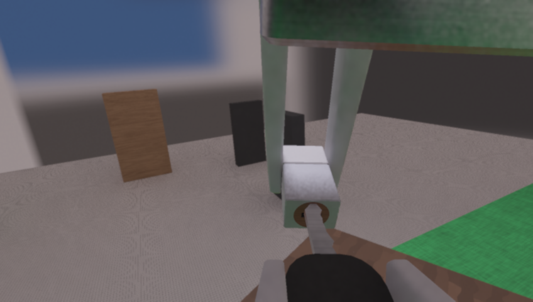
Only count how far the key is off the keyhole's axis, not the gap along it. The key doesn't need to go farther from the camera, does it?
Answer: Yes, it does.
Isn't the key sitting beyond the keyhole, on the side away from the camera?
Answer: No
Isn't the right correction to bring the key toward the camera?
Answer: No
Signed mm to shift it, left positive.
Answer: 1.1 mm
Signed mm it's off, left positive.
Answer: -1.1 mm
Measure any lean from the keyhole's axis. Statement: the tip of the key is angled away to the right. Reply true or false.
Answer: false
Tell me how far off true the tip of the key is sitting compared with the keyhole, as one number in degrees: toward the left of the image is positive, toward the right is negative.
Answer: 3°
